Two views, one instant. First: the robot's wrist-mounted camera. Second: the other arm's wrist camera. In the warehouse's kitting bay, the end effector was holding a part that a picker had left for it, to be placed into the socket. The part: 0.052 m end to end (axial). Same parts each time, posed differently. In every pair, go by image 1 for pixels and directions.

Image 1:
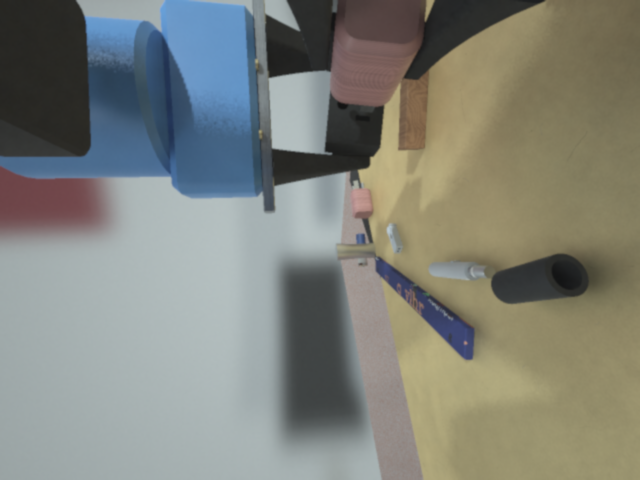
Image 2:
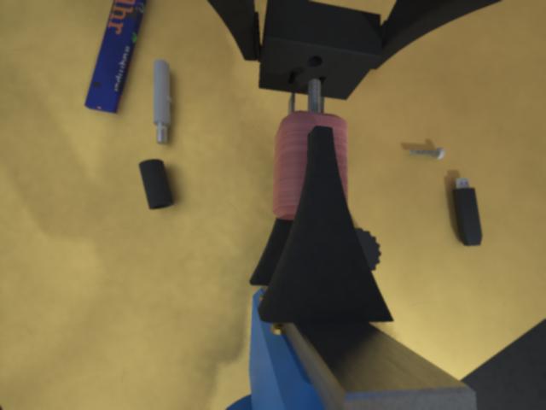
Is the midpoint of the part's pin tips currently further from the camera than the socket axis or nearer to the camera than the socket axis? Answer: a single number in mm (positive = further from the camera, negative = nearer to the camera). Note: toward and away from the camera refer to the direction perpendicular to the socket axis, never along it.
0
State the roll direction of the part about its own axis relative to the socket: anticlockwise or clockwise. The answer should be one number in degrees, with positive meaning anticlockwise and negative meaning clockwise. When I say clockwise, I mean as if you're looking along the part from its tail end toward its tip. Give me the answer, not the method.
0.0
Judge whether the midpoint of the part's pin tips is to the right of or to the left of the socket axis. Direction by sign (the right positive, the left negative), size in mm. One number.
0
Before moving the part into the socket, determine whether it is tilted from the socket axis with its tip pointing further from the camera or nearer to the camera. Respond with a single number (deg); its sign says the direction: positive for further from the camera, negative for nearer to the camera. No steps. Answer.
0.0
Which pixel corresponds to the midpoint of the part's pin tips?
(356, 96)
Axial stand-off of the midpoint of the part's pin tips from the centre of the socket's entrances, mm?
9 mm

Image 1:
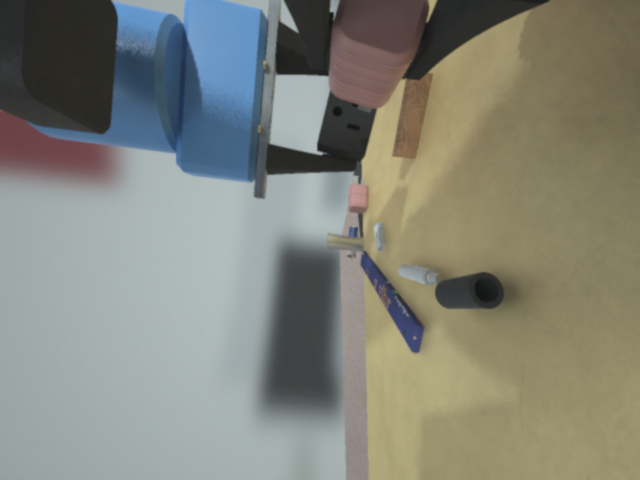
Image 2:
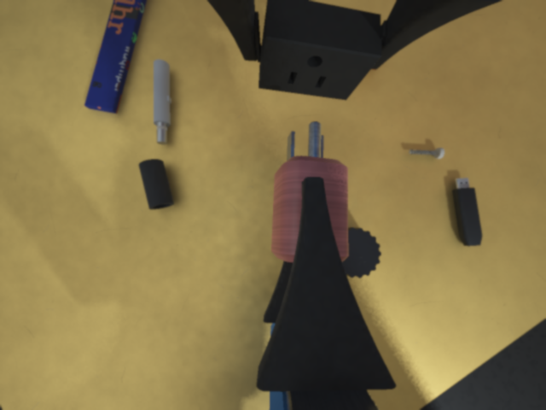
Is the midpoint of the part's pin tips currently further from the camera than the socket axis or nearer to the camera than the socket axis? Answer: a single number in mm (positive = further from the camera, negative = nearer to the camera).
1
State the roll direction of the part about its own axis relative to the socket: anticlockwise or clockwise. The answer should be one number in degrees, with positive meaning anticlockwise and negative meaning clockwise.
-2.8
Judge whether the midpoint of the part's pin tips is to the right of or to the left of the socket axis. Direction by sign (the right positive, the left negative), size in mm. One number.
2
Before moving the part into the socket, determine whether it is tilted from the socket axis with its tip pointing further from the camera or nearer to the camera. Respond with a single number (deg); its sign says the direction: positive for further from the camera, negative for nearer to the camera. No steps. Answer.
0.0
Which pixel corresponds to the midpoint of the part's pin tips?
(357, 93)
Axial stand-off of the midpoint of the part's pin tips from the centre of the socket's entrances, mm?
25 mm

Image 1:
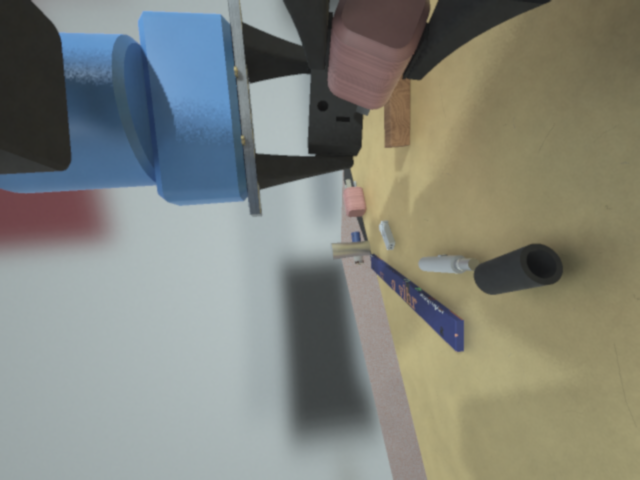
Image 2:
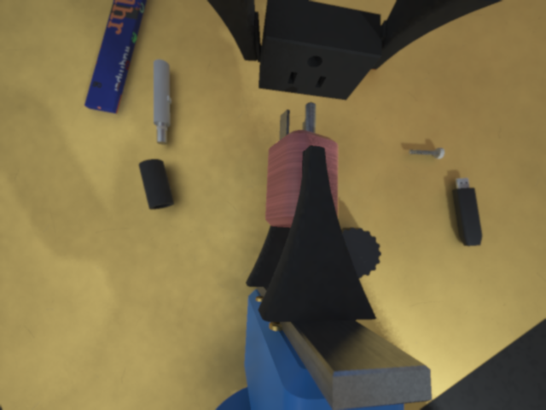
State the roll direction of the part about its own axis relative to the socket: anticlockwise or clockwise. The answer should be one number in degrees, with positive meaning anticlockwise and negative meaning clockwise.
-18.7
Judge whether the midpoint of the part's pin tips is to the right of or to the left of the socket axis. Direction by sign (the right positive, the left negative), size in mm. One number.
10
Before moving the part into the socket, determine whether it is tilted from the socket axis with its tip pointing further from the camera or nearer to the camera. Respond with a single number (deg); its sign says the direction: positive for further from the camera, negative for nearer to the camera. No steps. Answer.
0.0
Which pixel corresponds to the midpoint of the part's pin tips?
(357, 96)
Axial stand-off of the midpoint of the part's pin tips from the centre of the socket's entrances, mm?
11 mm

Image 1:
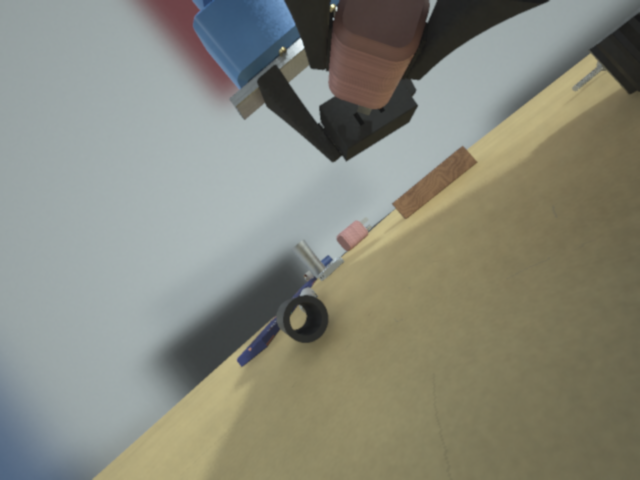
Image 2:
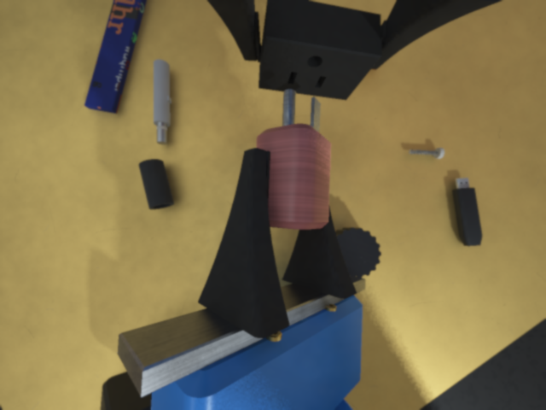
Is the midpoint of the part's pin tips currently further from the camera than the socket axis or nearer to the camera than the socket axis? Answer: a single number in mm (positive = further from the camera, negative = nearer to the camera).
-4
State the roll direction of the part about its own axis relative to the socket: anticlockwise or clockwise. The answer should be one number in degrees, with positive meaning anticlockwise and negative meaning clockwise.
40.8
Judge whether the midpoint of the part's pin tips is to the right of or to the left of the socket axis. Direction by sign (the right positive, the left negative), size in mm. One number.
-4
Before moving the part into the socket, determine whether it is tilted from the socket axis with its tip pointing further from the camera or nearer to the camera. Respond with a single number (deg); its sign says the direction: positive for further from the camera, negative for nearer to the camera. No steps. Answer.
4.3
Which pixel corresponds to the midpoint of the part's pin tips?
(357, 96)
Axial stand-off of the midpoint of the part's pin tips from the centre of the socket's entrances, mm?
12 mm

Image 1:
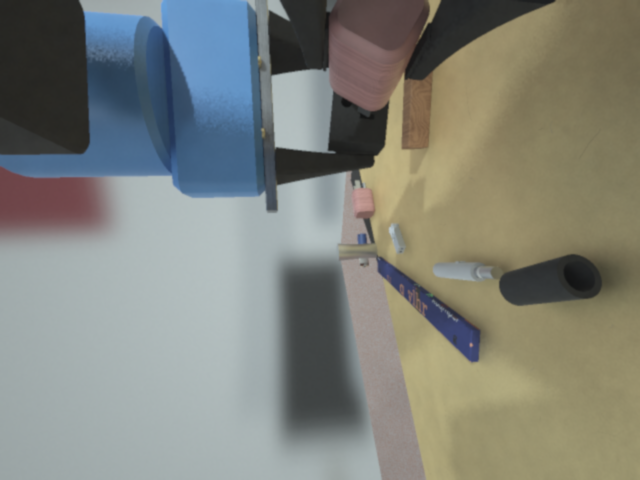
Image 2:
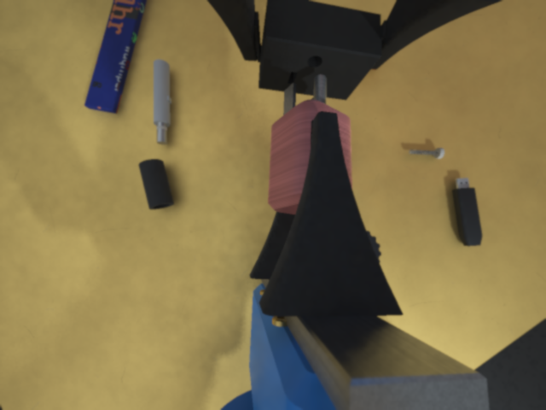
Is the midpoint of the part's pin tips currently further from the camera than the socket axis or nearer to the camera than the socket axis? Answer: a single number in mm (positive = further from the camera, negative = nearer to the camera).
0
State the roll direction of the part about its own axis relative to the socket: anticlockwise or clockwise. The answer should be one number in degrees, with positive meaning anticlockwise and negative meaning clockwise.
-24.4
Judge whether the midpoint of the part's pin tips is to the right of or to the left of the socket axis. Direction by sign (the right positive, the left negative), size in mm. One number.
0
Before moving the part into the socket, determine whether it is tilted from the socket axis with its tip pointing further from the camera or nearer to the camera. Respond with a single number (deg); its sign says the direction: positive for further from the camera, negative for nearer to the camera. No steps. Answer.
1.2
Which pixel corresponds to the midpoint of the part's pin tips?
(361, 96)
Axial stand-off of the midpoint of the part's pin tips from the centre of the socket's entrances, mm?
6 mm
